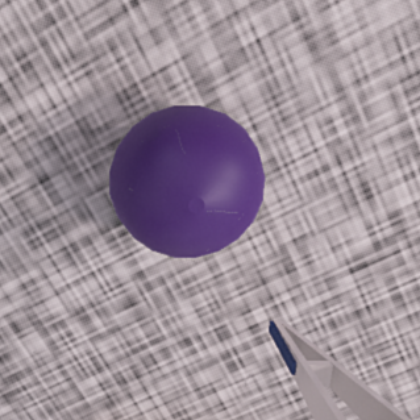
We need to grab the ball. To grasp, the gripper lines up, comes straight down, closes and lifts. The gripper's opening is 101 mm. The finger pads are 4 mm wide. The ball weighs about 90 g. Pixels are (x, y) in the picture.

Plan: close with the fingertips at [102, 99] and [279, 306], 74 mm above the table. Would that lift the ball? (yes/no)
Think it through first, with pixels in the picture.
Way in: clear.
Between the pads: nothing. They close 8 mm short of it.
Answer: no
